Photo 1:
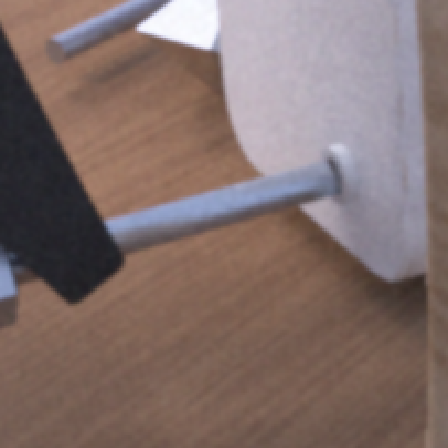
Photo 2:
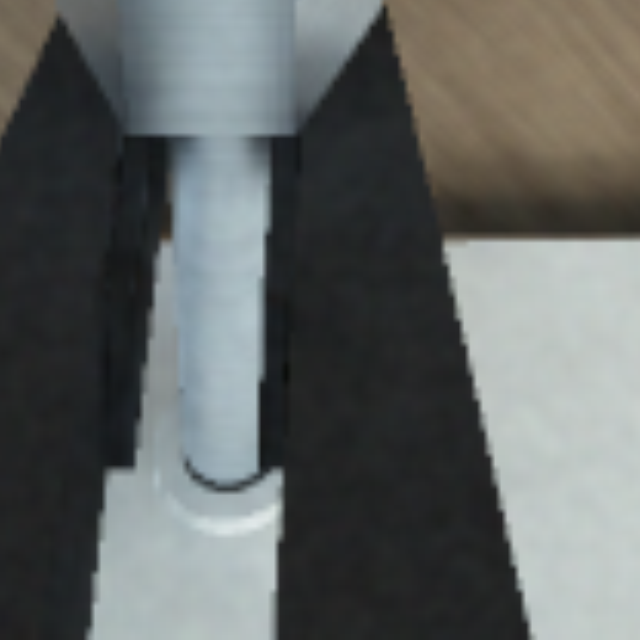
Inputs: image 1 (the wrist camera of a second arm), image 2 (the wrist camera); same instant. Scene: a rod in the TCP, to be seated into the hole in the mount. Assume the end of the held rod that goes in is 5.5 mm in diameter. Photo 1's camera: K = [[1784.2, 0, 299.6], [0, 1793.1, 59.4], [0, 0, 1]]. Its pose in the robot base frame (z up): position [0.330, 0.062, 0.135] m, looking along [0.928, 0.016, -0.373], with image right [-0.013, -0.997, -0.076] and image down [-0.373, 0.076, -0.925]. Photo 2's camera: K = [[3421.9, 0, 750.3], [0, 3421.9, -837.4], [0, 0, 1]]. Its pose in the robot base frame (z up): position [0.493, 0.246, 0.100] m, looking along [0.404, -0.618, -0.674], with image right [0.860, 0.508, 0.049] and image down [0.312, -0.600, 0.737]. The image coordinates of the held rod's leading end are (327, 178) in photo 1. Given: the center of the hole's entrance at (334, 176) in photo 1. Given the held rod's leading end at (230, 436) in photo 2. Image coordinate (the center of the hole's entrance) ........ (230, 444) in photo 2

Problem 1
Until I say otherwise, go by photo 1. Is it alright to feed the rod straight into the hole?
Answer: Yes. It's lined up and straight, so push it straight in.
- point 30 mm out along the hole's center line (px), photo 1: (146, 229)
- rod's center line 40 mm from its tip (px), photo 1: (72, 250)
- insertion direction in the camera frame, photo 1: [0.90, -0.23, 0.37]
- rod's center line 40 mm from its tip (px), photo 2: (222, 110)
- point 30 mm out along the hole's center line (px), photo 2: (224, 212)
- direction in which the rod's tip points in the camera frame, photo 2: [-0.10, 0.68, 0.73]
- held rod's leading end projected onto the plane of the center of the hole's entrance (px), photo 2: (230, 443)
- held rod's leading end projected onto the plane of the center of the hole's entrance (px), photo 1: (334, 176)

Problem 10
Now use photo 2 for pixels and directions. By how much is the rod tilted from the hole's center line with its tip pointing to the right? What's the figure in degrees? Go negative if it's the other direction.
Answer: 0

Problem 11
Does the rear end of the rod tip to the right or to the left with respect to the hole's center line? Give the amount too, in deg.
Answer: 0°
